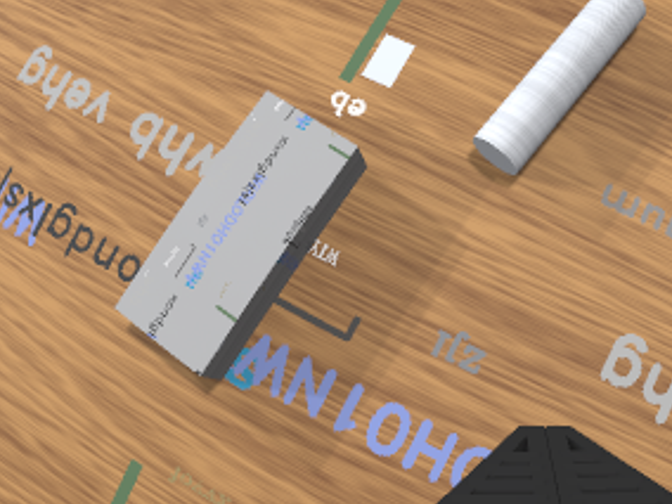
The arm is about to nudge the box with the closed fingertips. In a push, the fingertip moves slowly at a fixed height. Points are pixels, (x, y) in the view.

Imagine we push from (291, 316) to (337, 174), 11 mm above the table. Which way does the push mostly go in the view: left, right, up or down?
up

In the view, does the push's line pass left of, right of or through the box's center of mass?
Right of it

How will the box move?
It slides, and turns counterclockwise by about 10° (seen from above).
